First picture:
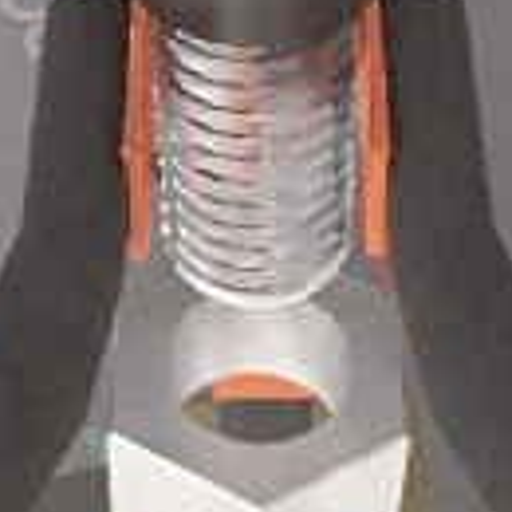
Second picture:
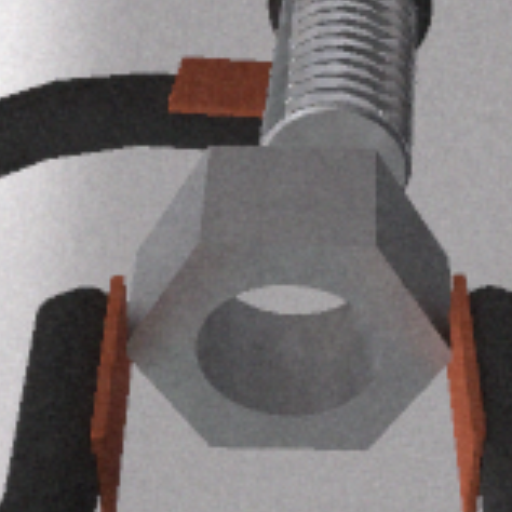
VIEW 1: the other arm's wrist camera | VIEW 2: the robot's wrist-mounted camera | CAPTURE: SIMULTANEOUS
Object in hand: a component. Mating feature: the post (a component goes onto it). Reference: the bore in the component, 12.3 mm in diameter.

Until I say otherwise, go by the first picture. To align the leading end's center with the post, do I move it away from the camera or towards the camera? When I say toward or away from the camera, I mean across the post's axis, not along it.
away
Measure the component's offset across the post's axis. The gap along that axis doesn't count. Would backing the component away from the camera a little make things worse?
No
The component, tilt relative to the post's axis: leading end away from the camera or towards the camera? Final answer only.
towards
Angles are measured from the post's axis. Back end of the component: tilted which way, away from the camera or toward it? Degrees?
Away from the camera, 3°
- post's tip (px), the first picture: (258, 237)
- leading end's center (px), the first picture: (258, 362)
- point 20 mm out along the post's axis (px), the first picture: (260, 423)
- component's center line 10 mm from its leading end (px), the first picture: (254, 445)
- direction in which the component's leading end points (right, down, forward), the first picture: [0.03, -0.69, -0.72]
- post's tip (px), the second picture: (334, 170)
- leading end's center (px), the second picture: (293, 252)
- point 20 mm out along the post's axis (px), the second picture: (316, 349)
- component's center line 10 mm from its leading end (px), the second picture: (288, 351)
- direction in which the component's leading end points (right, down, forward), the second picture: [0.00, -0.70, 0.72]
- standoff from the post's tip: 10 mm
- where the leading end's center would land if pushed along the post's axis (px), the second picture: (303, 169)
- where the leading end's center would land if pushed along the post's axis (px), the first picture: (257, 266)
